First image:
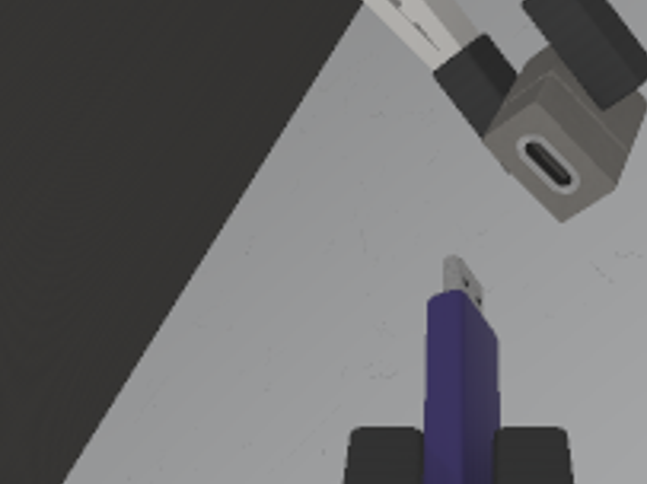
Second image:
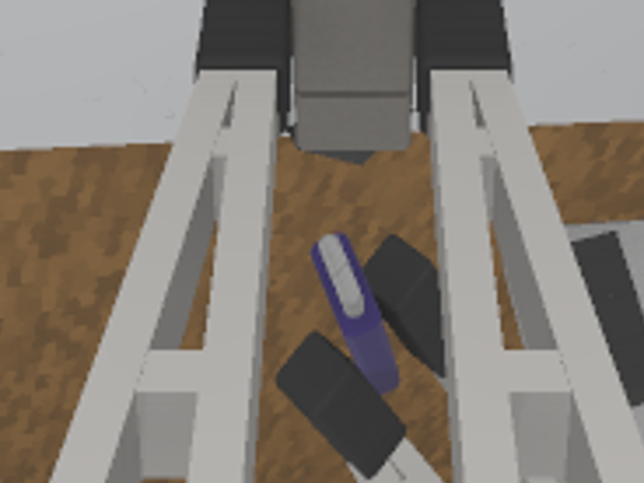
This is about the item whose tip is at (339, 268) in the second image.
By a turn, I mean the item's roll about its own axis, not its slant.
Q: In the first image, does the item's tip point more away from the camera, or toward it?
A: Away
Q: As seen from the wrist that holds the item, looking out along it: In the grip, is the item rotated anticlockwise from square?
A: Yes
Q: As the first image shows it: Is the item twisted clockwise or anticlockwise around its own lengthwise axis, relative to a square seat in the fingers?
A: Anticlockwise
